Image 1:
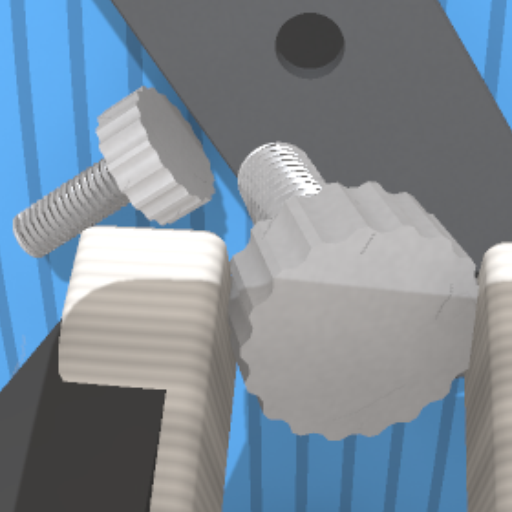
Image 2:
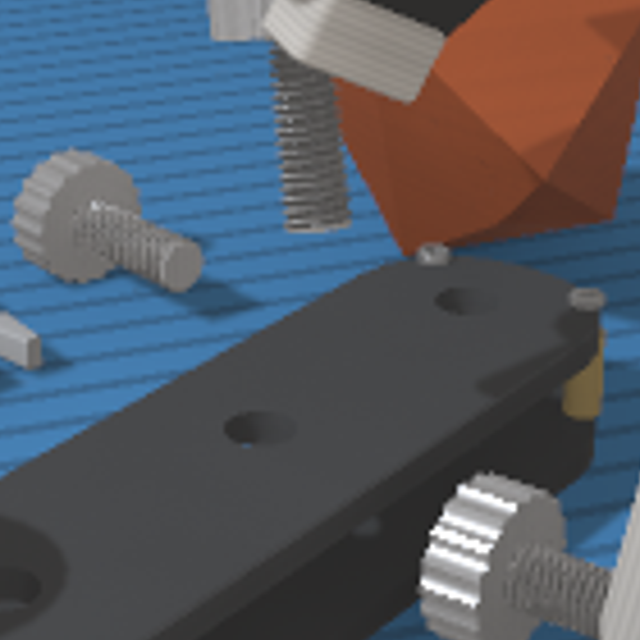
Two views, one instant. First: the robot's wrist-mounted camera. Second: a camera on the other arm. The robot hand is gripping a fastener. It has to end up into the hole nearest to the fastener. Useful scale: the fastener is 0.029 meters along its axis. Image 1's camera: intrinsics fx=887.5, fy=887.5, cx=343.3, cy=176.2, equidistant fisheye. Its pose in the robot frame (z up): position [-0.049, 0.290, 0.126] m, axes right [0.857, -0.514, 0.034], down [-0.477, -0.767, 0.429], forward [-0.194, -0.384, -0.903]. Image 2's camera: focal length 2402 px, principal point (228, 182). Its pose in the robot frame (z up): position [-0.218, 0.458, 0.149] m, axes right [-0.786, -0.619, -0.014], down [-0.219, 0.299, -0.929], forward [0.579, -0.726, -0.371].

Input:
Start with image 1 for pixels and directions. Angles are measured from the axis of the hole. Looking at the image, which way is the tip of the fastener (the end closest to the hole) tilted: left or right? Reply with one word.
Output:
left
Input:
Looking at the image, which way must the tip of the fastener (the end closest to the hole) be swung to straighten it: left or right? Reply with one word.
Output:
right
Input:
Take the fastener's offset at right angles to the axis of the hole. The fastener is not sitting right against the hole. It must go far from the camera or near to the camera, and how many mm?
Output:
Near to the camera, by 6.0 mm.
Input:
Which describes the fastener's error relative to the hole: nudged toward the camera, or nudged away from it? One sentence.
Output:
It's nudged away from the camera.
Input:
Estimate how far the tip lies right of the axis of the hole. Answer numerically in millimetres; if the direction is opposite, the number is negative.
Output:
-3.3
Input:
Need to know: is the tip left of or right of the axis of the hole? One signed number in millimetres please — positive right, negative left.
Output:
-3.3
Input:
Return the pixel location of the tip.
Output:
(274, 176)
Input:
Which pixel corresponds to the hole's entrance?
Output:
(309, 46)
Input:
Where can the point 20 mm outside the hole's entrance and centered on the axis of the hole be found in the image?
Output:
(309, 102)
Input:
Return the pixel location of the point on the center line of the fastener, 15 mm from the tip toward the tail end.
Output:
(314, 247)
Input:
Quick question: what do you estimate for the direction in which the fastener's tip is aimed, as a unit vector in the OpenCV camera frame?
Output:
[-0.30, -0.41, 0.86]
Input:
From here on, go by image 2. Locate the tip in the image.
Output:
(318, 227)
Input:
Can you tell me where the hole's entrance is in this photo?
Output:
(260, 428)
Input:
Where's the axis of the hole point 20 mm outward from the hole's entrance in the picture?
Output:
(259, 270)
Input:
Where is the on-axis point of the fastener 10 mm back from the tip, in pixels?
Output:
(309, 138)
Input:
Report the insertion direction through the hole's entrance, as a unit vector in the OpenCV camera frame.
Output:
[0.01, 0.93, 0.37]
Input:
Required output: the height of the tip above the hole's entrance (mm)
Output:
25.7
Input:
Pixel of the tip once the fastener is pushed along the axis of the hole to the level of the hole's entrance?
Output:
(319, 433)
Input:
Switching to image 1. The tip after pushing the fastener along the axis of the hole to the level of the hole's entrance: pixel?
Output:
(281, 89)
